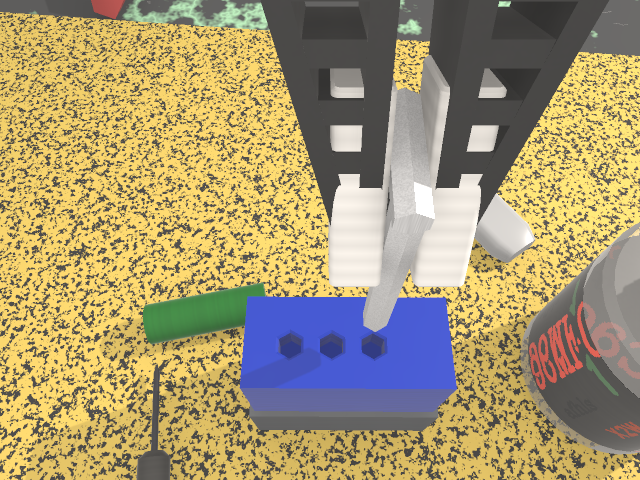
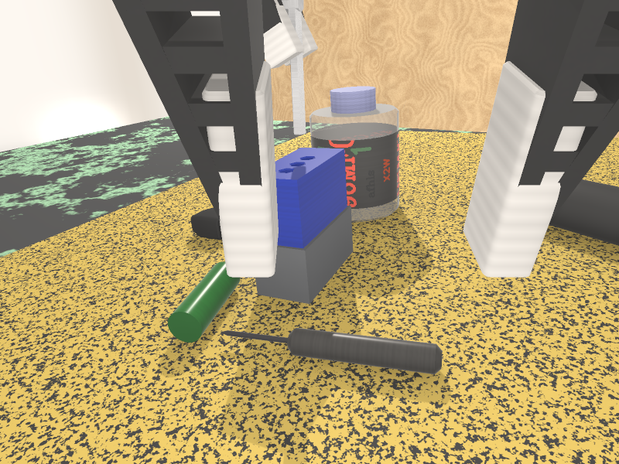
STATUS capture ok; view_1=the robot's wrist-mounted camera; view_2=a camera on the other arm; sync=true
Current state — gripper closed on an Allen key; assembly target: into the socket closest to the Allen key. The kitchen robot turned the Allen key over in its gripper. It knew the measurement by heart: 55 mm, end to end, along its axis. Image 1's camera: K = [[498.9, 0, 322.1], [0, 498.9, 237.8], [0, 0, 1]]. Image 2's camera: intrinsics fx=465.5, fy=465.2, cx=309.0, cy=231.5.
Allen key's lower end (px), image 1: (374, 319)
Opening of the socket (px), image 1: (373, 345)
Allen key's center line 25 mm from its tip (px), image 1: (387, 278)
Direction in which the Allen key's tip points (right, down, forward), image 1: [0.00, 0.45, 0.89]
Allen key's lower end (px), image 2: (299, 133)
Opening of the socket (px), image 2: (307, 158)
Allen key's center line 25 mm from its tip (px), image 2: (297, 74)
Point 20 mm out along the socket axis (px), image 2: (303, 113)
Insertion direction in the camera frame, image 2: [0.08, 0.92, 0.39]
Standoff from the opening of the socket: 11.1 mm
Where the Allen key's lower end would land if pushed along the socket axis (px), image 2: (301, 158)
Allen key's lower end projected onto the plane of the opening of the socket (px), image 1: (370, 335)
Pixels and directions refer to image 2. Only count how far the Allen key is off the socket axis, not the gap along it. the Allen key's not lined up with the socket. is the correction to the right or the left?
to the right
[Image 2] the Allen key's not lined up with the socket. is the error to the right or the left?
to the left
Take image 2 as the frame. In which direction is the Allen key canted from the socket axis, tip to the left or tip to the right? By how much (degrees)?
Left, 2.4°
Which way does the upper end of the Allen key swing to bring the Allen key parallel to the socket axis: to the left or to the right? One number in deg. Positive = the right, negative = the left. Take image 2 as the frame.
-2.4
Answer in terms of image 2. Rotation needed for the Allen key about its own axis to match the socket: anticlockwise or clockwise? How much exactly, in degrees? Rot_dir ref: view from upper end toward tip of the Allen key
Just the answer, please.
Clockwise, 0.3°
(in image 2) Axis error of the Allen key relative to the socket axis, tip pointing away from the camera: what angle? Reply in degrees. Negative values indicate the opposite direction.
+0.9
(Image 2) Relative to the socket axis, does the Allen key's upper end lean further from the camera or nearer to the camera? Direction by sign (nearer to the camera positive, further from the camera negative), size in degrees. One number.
+0.9
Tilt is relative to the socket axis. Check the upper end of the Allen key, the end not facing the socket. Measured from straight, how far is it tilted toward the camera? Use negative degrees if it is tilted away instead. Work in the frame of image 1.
2.4°
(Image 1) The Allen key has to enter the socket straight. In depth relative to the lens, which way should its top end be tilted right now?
Away from the lens
